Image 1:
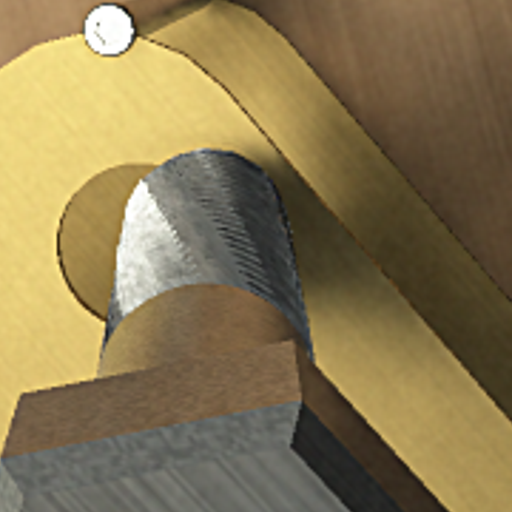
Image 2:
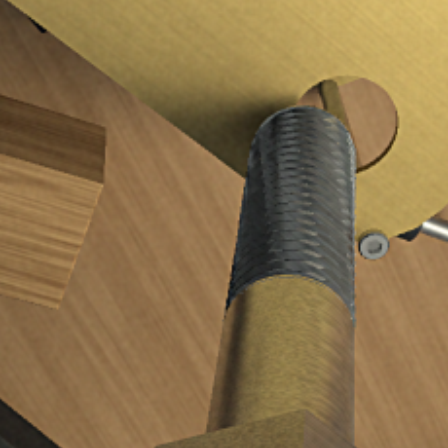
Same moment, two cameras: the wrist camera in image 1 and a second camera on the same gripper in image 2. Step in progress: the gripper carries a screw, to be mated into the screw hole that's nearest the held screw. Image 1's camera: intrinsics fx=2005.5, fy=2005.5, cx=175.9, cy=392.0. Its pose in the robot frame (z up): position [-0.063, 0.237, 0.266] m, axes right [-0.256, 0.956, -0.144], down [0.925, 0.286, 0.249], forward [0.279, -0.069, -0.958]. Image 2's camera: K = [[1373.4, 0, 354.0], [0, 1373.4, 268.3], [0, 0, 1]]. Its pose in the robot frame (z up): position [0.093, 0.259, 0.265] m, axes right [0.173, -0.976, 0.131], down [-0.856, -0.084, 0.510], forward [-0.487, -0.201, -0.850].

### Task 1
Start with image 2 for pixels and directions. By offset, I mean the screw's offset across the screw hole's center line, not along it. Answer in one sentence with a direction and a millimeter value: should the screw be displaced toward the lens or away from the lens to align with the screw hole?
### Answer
It should be displaced 1.8 mm toward the lens.

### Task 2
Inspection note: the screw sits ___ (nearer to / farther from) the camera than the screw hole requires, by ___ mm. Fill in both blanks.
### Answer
Farther from, 1.8 mm

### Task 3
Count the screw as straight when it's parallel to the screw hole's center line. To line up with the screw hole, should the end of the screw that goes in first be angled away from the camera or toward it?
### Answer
toward
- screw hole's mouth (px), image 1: (140, 248)
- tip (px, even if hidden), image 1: (207, 229)
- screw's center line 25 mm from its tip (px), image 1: (206, 280)
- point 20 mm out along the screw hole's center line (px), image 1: (111, 280)
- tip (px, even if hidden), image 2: (303, 151)
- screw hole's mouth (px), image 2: (344, 126)
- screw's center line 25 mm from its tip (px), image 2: (298, 211)
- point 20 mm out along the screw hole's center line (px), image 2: (358, 174)
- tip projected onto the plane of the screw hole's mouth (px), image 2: (302, 146)
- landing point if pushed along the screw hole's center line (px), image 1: (209, 225)

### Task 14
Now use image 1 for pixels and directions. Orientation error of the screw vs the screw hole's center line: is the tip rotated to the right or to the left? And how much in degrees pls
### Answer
7° left

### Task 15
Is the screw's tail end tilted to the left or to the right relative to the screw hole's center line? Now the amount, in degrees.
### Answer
7° right
